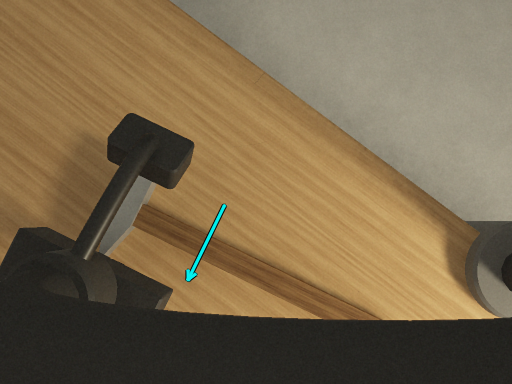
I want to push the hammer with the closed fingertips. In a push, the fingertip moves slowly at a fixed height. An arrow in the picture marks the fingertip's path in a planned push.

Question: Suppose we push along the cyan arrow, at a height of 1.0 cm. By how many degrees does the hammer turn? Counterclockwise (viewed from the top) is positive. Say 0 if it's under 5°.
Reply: -35
